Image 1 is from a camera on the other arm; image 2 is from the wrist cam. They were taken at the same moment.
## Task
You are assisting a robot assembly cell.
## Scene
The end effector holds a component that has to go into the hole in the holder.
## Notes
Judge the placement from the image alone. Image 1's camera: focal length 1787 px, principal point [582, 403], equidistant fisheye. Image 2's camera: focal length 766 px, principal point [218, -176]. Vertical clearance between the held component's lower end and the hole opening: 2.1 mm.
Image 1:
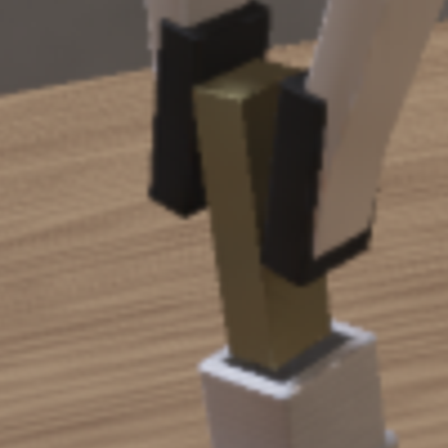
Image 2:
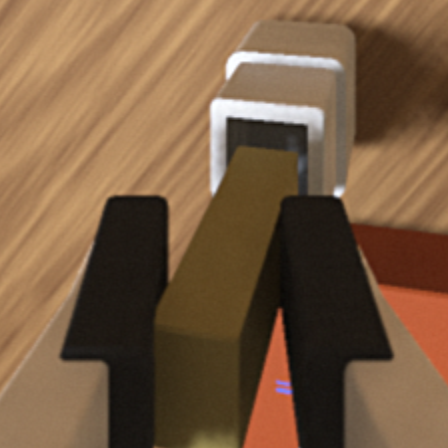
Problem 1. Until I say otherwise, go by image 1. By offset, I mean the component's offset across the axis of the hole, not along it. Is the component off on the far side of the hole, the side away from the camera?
No
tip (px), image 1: [281, 344]
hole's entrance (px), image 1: [287, 349]
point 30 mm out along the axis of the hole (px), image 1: [267, 190]
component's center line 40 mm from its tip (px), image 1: [253, 127]
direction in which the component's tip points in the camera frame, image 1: [0.03, 0.86, 0.52]
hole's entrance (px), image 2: [266, 172]
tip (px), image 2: [268, 189]
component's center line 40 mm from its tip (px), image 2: [211, 343]
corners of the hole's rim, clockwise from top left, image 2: [226, 116], [308, 124], [308, 229], [226, 219]
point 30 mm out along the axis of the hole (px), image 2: [228, 271]
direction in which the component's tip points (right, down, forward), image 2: [0.24, -0.02, 0.97]
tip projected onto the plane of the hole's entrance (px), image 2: [270, 183]
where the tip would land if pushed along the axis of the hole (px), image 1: [282, 355]
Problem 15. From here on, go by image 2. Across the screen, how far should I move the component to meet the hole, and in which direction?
1 mm to the left
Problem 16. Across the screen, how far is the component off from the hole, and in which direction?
1 mm to the right
